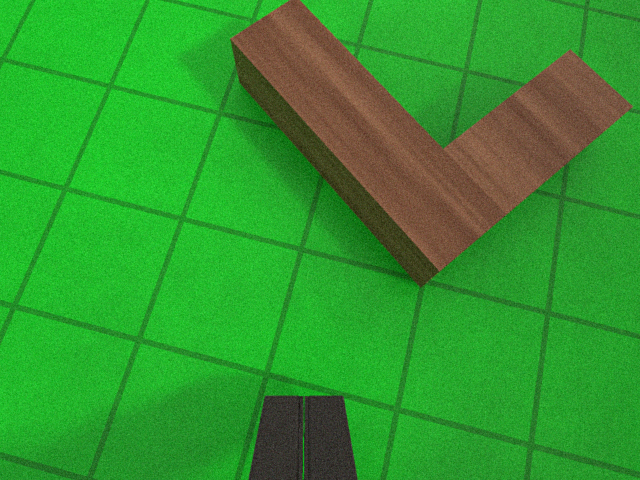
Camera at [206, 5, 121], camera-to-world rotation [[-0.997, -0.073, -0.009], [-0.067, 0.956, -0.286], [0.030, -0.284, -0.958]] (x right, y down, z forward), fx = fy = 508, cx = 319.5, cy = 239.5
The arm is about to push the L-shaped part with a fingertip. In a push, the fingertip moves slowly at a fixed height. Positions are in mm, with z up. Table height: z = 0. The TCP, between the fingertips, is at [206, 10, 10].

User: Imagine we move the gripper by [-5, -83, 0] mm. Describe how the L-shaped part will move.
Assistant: It slides, and turns clockwise by about 30° (seen from above).

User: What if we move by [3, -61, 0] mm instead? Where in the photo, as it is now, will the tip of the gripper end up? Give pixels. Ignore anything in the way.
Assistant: [310, 145]

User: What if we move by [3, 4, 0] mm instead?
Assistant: [288, 436]
